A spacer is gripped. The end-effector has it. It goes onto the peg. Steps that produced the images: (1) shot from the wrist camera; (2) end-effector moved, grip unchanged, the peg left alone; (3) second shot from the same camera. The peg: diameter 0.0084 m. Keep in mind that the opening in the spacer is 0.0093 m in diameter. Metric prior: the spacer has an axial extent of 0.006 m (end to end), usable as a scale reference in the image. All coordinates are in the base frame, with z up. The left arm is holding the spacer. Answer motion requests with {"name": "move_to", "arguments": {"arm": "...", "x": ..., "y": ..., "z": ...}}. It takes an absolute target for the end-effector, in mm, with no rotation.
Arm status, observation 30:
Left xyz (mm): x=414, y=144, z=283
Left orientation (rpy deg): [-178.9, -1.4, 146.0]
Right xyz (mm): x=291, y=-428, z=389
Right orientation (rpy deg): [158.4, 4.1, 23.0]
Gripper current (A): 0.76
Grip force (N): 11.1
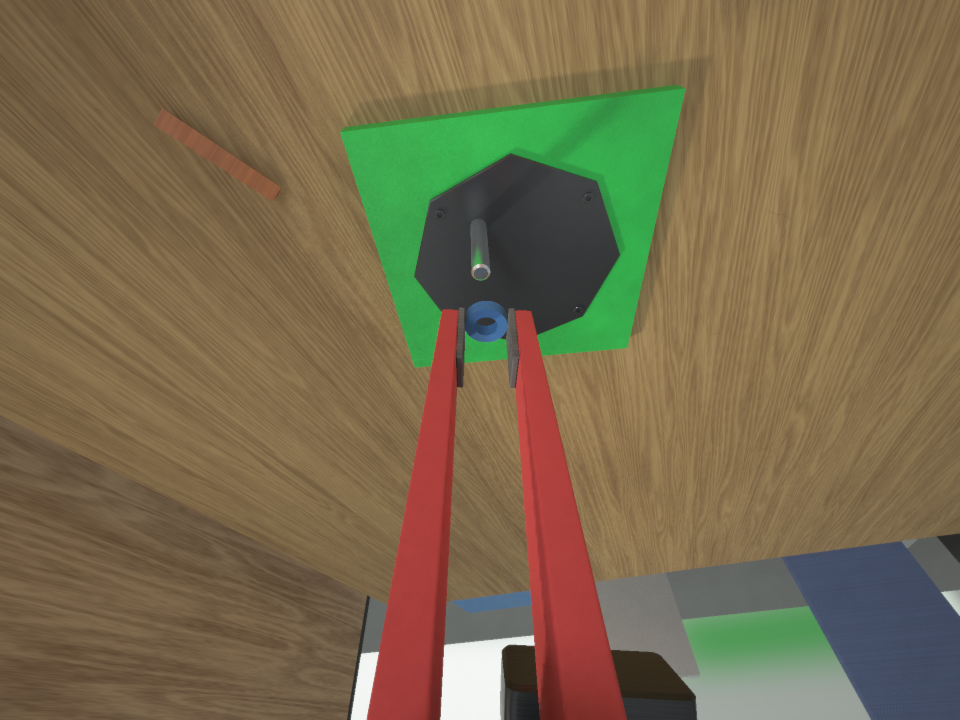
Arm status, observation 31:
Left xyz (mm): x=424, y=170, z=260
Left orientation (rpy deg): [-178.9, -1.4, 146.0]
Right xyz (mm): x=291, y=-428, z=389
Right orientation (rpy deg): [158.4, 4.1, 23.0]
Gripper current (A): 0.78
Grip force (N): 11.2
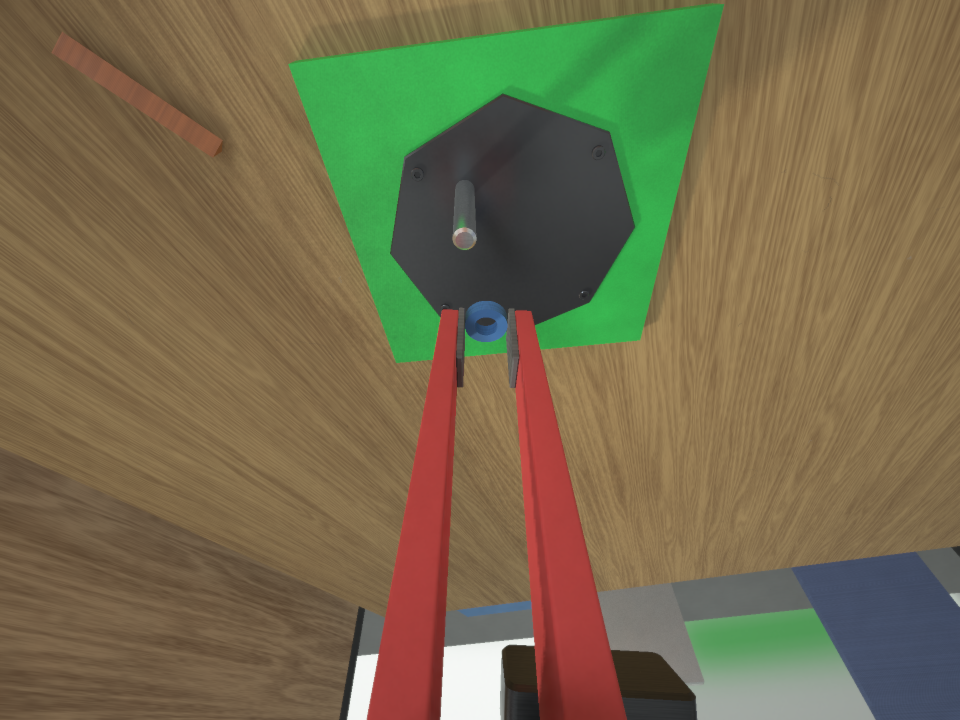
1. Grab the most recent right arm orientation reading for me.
[158.4, 4.1, 23.0]

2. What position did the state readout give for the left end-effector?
x=424, y=170, z=260

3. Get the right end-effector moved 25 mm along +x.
{"name": "move_to", "arguments": {"arm": "right", "x": 316, "y": -428, "z": 389}}
